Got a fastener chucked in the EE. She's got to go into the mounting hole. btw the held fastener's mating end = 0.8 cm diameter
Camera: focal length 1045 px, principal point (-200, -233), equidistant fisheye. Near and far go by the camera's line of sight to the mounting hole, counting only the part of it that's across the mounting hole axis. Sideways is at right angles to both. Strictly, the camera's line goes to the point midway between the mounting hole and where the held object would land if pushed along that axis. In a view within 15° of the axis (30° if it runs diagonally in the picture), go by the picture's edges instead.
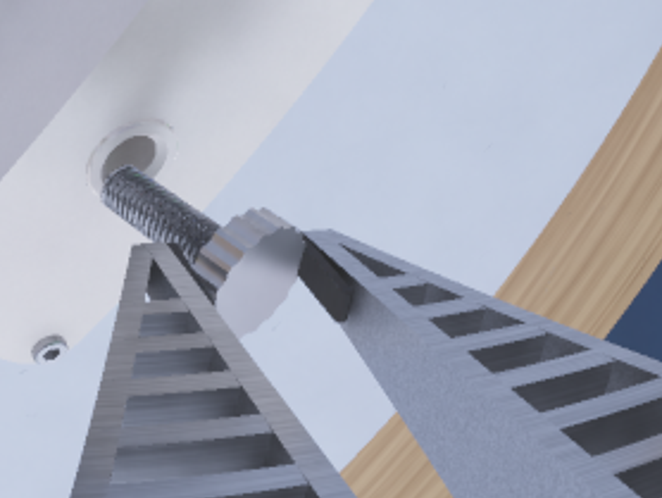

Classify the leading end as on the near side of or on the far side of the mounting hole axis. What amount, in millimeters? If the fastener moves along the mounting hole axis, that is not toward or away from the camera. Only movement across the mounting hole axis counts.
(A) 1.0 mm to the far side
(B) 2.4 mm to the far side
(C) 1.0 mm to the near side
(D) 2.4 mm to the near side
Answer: A

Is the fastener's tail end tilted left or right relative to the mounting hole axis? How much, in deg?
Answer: right, 16°

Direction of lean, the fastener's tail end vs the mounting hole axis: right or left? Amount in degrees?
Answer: right, 16°
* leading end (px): (118, 185)
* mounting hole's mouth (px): (134, 163)
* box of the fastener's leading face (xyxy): [99, 164, 137, 206]
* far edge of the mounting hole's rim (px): (144, 178)
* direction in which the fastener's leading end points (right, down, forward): [-0.40, -0.16, 0.90]
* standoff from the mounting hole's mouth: 1.1 mm
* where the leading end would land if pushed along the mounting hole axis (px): (115, 181)
